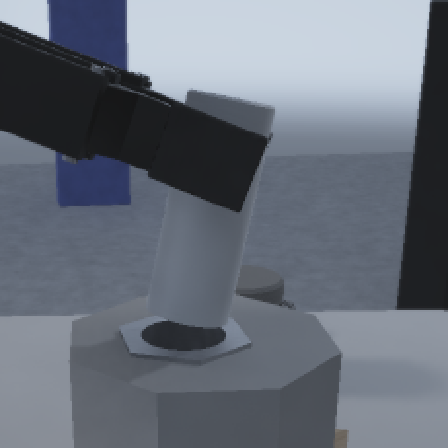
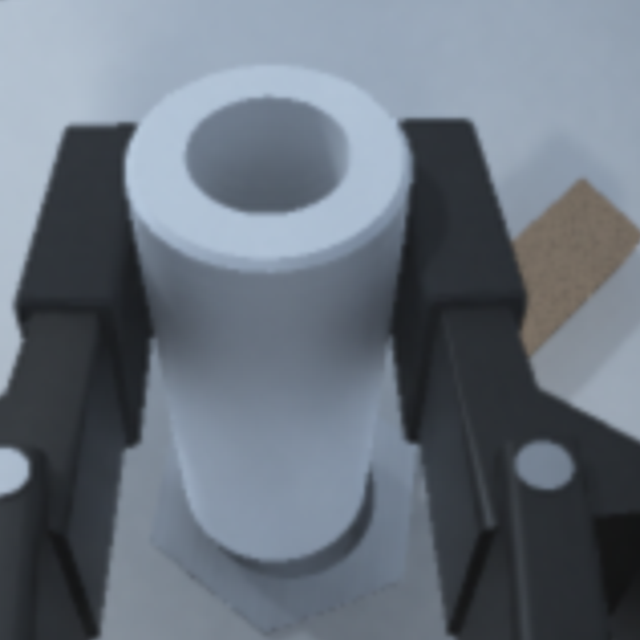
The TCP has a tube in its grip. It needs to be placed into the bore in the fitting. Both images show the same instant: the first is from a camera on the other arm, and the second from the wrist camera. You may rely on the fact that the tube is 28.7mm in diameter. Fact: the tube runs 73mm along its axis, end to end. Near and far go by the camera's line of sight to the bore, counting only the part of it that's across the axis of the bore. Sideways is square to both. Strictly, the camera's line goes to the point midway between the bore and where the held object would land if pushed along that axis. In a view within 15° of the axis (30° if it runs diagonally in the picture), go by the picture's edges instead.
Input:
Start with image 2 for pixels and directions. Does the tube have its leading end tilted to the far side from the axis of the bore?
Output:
no
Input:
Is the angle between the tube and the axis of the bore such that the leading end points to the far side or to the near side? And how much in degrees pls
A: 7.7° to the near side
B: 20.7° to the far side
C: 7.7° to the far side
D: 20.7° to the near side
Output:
A
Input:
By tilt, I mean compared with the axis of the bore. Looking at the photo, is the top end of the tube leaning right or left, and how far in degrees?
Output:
Left, 8.8°
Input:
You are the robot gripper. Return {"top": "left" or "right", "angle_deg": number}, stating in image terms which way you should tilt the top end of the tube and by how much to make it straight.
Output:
{"top": "right", "angle_deg": 8.8}
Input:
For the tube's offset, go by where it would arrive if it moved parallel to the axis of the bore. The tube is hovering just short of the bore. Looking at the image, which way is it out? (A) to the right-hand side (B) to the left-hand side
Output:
B
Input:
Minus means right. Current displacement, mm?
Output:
2.8 mm
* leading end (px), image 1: [187, 313]
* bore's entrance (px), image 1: [183, 334]
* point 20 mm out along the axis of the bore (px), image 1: [184, 278]
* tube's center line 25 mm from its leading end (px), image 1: [201, 243]
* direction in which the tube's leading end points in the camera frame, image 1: [-0.20, 0.93, 0.30]
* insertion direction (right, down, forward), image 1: [-0.01, 0.93, 0.38]
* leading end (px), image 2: [275, 477]
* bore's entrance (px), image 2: [287, 492]
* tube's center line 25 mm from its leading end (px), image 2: [273, 400]
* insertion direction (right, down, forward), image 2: [-0.06, 0.61, 0.79]
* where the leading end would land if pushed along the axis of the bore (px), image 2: [271, 488]
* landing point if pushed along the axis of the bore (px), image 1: [187, 331]
